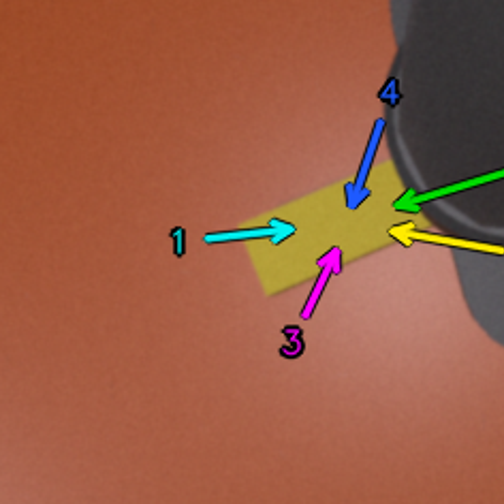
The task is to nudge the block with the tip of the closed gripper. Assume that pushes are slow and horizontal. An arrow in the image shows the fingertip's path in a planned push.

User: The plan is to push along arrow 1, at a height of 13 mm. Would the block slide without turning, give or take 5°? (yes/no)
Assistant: yes
